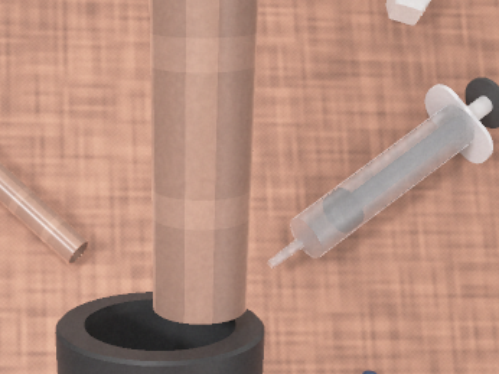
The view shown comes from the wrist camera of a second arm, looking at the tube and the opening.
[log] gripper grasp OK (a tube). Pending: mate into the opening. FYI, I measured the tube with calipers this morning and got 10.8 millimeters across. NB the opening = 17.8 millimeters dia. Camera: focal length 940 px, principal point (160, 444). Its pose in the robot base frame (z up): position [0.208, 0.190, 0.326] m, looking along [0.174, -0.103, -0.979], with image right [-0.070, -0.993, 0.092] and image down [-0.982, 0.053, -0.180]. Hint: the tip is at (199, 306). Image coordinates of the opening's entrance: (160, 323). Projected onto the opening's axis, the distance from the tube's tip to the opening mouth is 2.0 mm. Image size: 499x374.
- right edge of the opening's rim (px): (236, 323)
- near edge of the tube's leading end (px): (200, 324)
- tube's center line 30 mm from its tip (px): (203, 24)
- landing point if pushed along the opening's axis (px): (199, 322)
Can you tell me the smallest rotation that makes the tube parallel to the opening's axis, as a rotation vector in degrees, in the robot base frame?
[0, 2, -1]
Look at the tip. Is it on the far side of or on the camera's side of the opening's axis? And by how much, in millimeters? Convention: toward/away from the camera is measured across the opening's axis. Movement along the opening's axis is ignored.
0 mm
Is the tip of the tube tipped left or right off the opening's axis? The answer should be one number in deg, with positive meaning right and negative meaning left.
+0.3
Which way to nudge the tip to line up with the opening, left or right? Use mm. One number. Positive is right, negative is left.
-5
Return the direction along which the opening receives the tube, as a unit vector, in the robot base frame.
[-0.80, 0.00, -0.61]
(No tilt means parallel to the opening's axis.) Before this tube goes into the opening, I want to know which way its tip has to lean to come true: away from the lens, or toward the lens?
Toward the lens
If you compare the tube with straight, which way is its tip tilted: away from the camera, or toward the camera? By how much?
Away from the camera, 2.5 degrees
